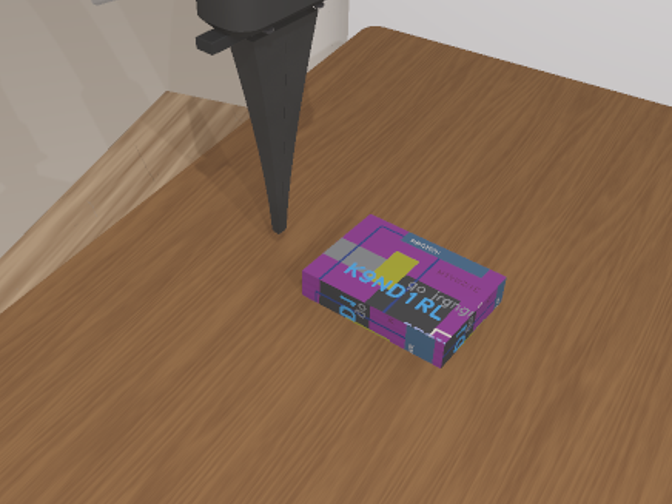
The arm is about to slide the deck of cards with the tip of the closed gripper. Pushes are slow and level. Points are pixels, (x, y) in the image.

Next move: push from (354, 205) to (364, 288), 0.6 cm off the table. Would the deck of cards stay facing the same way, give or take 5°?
No.

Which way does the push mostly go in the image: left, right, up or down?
down
